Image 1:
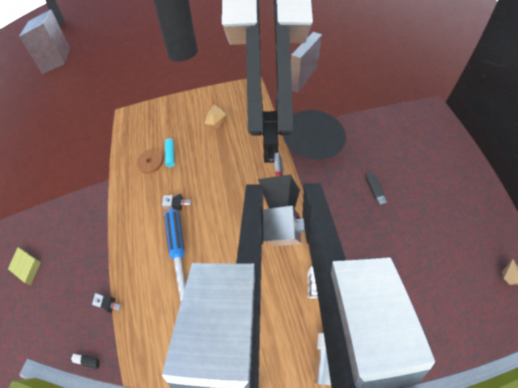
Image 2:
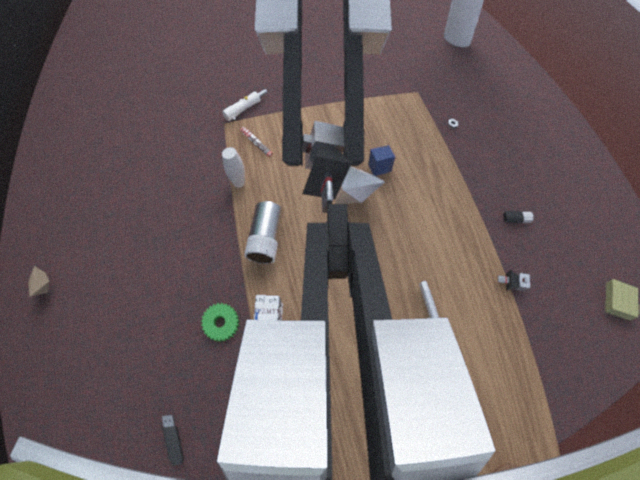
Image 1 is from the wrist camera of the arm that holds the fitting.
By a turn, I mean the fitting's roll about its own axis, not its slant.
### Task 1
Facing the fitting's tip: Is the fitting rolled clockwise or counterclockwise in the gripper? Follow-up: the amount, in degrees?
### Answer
16 degrees clockwise
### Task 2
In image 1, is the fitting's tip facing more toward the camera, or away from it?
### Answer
Away
